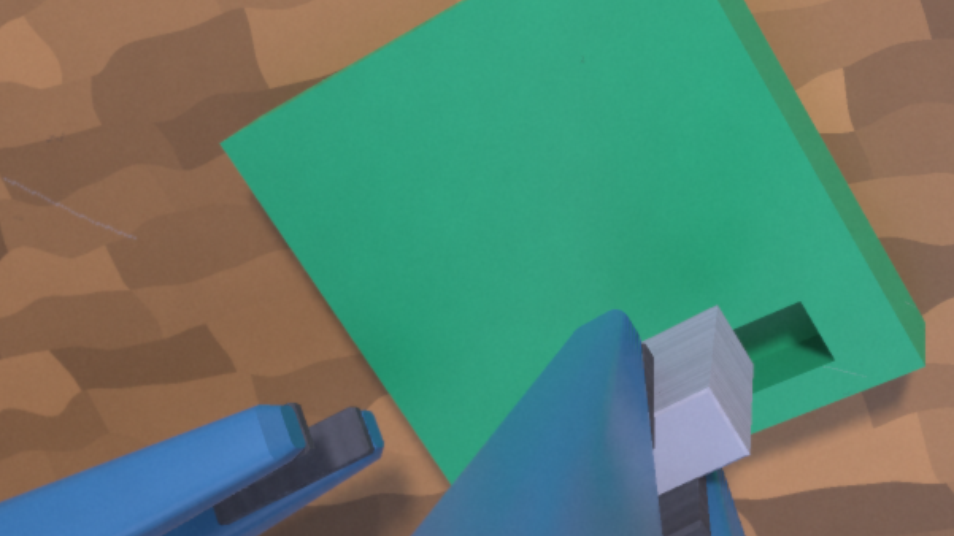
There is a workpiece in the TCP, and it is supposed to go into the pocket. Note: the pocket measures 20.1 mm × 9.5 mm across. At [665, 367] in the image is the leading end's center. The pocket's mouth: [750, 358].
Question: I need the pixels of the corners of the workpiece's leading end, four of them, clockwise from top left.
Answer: [579, 371], [717, 303], [753, 362], [615, 428]

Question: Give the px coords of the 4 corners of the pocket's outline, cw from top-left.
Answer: [667, 357], [800, 300], [835, 360], [702, 413]

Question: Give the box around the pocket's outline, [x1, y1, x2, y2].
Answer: [667, 300, 835, 413]

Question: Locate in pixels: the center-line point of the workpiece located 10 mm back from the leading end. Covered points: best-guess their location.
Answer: [658, 406]

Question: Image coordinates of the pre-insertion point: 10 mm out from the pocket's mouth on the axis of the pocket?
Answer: [739, 399]

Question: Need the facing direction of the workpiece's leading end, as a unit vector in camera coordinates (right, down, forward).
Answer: [0.09, -0.28, 0.96]

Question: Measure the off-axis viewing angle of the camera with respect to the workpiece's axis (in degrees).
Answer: 27

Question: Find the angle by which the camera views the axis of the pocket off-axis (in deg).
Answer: 31

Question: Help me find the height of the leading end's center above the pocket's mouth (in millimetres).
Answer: 11.8

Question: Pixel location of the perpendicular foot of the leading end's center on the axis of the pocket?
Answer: [737, 407]

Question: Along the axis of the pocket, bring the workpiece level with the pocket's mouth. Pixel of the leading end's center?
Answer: [683, 321]

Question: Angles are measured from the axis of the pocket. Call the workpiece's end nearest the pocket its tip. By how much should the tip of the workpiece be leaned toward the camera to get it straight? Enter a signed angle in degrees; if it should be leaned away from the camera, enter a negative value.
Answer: 6°

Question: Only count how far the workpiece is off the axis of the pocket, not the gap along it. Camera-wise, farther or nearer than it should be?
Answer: Nearer

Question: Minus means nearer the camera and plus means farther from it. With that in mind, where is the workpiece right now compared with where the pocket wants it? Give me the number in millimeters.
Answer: -2.2 mm

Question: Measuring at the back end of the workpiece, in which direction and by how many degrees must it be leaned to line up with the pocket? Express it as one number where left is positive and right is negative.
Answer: +5°

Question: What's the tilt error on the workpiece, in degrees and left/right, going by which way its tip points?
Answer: 5° left
